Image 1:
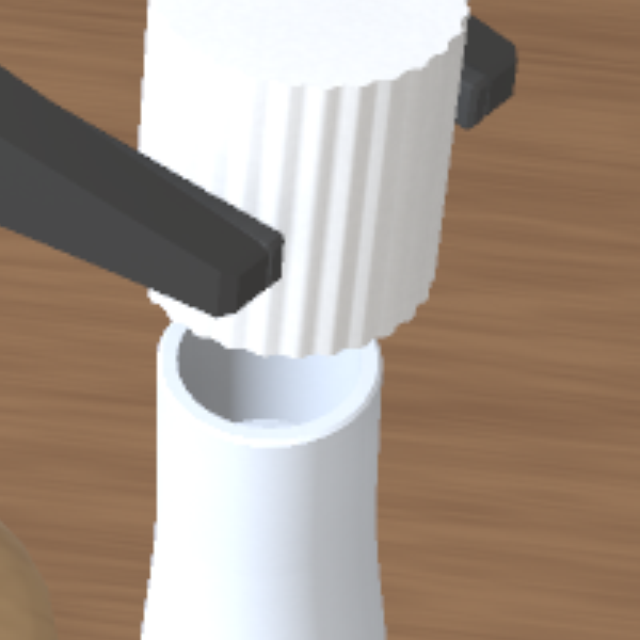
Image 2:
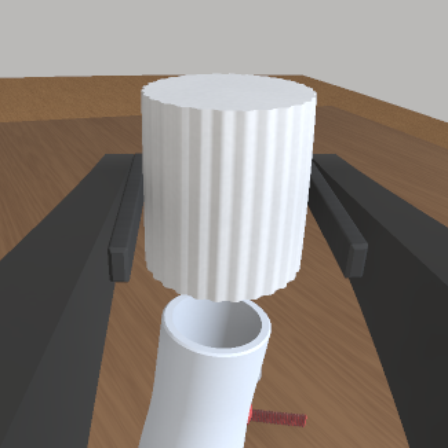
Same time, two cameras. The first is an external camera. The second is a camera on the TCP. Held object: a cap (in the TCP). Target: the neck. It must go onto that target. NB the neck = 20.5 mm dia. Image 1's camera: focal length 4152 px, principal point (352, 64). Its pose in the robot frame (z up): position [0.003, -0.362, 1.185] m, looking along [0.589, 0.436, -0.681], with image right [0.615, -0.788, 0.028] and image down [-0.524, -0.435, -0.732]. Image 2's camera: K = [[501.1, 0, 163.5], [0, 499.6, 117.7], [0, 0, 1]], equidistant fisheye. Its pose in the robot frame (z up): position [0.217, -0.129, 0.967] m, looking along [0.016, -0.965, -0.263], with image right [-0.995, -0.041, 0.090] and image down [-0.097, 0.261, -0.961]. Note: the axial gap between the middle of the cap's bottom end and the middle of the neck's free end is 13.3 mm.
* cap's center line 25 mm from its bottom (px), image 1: (305, 32)
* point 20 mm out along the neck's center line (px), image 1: (272, 202)
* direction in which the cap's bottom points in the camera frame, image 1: [-0.08, 0.78, 0.62]
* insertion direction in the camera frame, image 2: [-0.09, 0.96, 0.26]
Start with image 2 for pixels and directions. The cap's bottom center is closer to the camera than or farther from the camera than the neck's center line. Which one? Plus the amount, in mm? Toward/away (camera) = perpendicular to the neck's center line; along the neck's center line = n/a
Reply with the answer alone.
farther, 0.6 mm
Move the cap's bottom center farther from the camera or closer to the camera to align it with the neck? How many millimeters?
closer, 0.6 mm
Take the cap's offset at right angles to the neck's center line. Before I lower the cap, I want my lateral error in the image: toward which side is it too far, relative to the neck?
The left.
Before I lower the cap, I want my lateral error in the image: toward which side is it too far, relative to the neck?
The left.
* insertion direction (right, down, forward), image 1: [-0.03, 0.73, 0.68]
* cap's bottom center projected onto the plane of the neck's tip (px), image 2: (212, 316)
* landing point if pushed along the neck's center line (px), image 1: (281, 357)
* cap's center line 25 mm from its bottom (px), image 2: (228, 118)
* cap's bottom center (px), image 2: (223, 256)
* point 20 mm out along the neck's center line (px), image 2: (233, 225)
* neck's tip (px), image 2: (217, 319)
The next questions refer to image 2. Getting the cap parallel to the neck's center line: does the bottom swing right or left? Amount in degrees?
left, 6°
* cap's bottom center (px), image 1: (283, 254)
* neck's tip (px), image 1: (269, 359)
